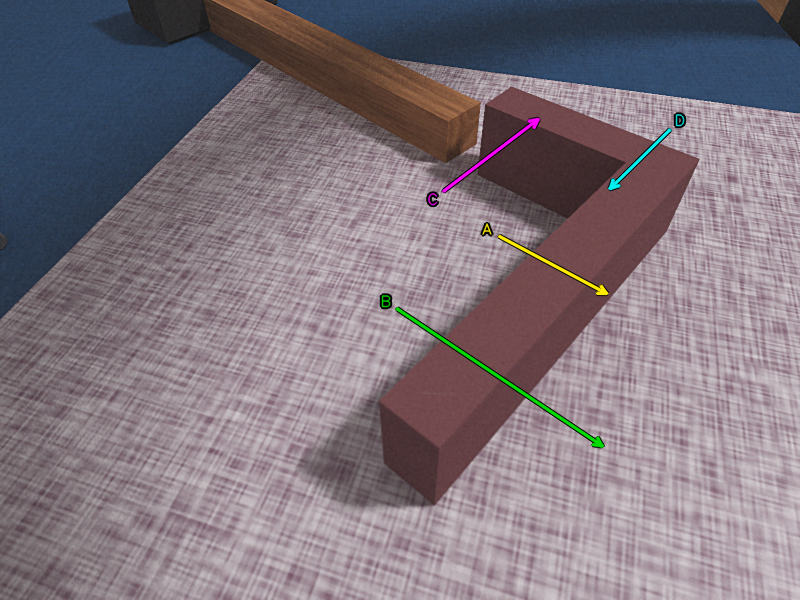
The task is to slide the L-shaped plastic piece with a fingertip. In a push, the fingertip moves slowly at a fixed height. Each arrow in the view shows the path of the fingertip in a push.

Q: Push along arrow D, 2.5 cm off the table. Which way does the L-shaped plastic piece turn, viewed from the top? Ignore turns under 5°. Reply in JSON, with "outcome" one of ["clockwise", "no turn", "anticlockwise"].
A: {"outcome": "no turn"}
